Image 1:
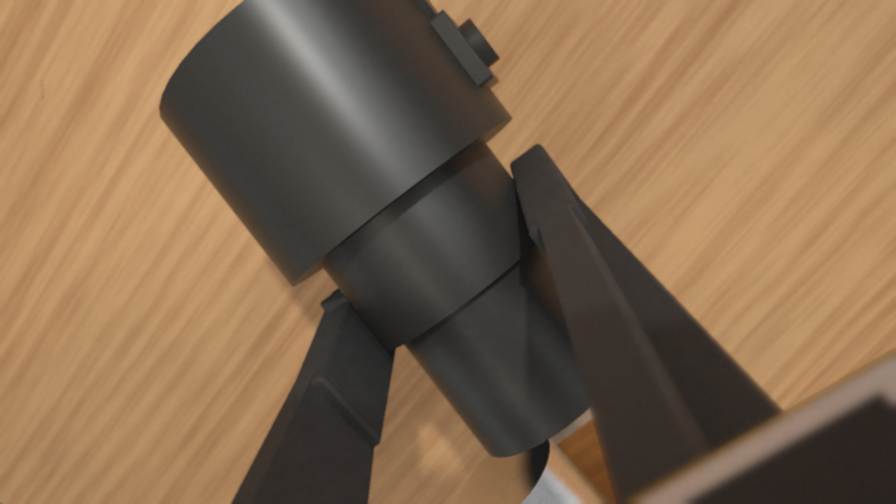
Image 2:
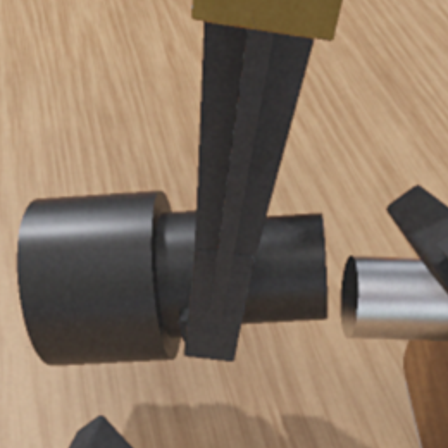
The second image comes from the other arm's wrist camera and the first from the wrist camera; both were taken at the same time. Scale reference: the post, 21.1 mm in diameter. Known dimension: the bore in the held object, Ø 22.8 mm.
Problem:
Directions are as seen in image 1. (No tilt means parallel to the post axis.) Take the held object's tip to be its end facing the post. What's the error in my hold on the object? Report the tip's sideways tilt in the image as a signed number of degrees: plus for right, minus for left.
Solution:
-6°

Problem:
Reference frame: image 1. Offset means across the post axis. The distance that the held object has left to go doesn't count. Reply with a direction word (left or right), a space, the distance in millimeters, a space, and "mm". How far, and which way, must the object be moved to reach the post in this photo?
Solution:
left 15.6 mm

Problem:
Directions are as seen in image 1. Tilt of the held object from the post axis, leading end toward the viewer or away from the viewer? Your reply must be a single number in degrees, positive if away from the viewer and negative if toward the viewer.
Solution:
-8

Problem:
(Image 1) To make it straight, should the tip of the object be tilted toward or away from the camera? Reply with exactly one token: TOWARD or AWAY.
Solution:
AWAY
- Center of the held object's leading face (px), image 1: (554, 401)
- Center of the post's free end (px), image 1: (502, 477)
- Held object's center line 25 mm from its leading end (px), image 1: (466, 285)
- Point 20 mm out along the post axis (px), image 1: (424, 399)
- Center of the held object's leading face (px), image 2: (325, 266)
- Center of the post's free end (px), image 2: (349, 296)
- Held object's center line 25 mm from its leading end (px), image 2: (232, 272)
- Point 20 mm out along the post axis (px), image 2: (270, 294)
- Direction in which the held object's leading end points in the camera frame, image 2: [1.00, -0.05, -0.06]
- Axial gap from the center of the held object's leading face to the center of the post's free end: 3.8 mm
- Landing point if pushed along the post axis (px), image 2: (339, 267)
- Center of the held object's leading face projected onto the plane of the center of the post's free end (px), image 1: (569, 416)
